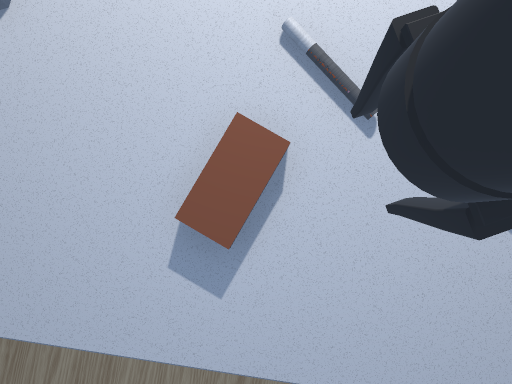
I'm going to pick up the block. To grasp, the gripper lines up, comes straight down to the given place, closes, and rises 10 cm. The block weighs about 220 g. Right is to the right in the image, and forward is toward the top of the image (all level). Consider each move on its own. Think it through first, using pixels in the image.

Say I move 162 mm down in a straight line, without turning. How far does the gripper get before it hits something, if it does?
Path of the gripper's tip: (379, 158) to (330, 182)
Height above the table: 156 mm to -6 mm
After 156 mm, a finger hits the table at (347, 206).
Answer: About 156 mm

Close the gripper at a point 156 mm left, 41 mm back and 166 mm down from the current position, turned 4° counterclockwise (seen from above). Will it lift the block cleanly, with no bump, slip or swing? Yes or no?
Open fingertips: (179, 193) and (200, 244)
Their height above the table: -10 mm
Way in: a finger hits the table at (206, 243).
Answer: No
